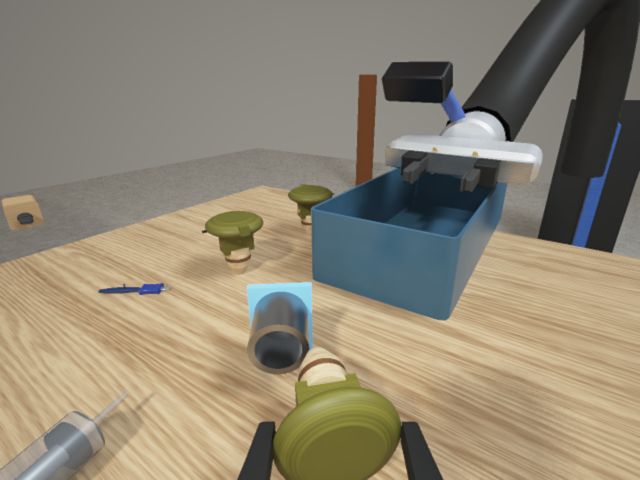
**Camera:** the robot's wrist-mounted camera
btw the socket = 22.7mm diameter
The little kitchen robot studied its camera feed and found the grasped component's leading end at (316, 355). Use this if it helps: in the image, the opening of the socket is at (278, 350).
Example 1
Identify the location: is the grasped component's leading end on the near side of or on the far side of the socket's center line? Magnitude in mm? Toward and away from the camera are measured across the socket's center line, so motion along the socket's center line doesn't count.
1 mm to the near side

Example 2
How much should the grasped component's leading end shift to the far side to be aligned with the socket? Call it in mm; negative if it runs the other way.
1
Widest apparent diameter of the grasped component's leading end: 21 px
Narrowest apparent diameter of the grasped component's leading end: 17 px
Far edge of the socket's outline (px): (278, 368)
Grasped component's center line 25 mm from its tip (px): (327, 397)
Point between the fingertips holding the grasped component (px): (338, 429)
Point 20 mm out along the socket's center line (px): (276, 382)
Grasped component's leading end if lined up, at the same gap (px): (277, 358)
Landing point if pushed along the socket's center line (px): (316, 348)
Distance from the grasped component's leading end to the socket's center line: 18 mm
